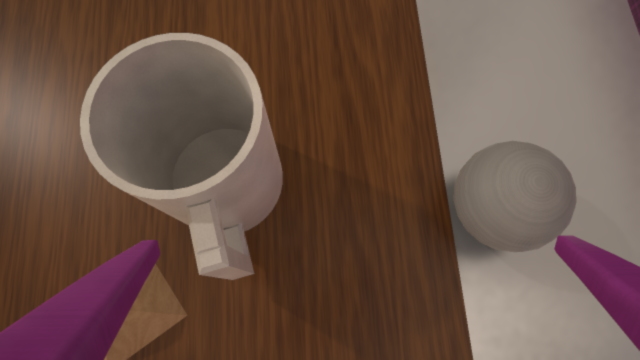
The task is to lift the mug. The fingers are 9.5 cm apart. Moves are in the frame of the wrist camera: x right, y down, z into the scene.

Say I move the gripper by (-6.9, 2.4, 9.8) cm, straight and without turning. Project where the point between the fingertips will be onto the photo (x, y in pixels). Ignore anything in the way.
(195, 261)

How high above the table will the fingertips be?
4.9 cm

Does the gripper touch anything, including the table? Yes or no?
No

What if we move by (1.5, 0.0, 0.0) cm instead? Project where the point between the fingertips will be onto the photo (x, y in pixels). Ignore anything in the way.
(420, 245)
